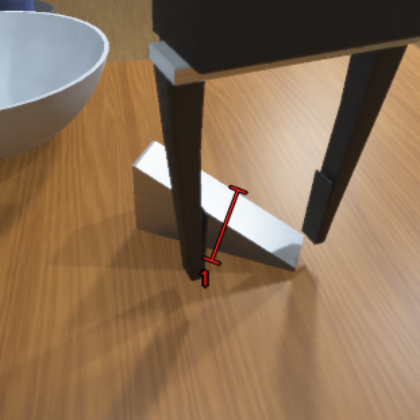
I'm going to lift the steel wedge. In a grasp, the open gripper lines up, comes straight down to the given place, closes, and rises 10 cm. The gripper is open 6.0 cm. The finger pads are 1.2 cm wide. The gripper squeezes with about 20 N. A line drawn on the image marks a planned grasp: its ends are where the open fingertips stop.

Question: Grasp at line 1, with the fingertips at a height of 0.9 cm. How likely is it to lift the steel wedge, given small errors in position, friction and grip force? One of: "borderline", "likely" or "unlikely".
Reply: likely
